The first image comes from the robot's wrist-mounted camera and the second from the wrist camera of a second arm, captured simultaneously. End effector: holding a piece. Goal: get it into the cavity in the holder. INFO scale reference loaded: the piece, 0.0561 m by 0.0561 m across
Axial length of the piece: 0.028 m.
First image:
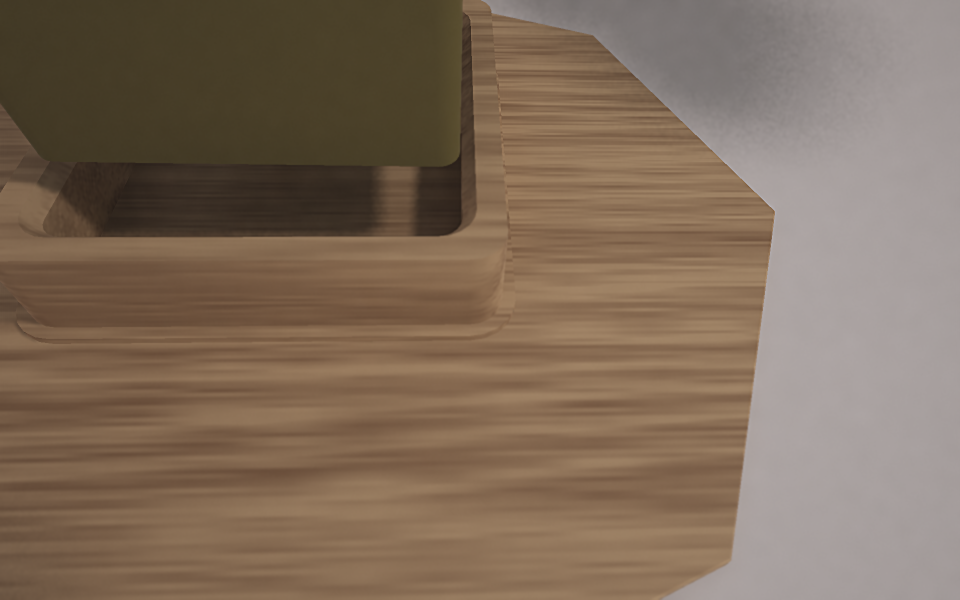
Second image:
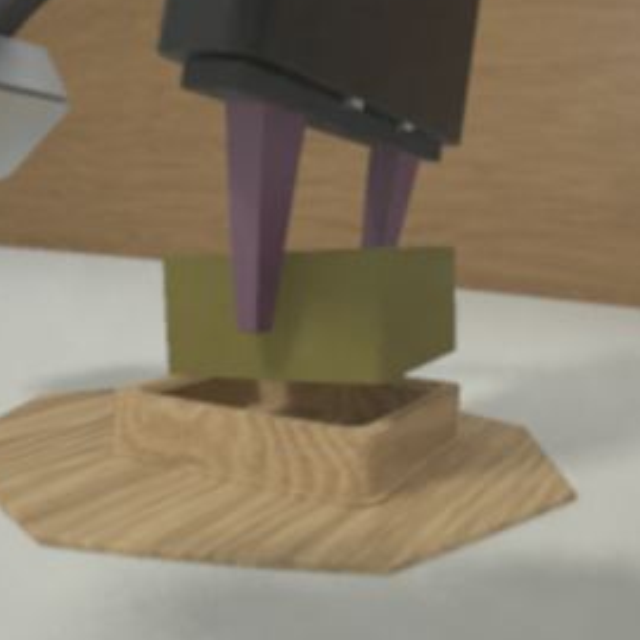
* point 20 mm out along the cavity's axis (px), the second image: [301, 309]
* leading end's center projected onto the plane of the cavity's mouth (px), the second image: [318, 390]
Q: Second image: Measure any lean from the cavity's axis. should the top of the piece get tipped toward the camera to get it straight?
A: yes
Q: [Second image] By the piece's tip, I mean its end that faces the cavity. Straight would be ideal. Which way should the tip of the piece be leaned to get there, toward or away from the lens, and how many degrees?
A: Away from the lens, 1.6°
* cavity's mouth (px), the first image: [283, 99]
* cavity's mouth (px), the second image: [297, 387]
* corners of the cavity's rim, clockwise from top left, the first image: [154, 8], [459, 12], [462, 226], [25, 226]
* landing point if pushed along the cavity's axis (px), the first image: [290, 77]
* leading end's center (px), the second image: [320, 361]
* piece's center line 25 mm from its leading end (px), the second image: [316, 261]
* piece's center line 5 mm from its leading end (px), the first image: [273, 6]
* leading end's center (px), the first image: [280, 36]
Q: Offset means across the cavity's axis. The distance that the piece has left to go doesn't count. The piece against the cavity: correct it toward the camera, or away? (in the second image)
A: away
